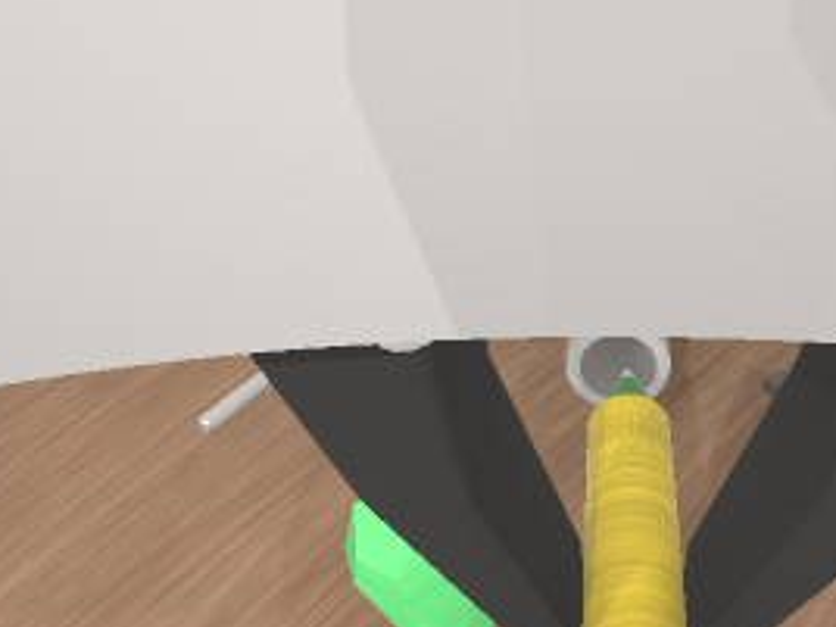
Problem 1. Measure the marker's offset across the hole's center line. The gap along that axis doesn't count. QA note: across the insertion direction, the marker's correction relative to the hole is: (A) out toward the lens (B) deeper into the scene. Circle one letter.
B
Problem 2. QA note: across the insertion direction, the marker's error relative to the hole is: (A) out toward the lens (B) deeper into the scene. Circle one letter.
A
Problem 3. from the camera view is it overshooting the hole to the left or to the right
to the right
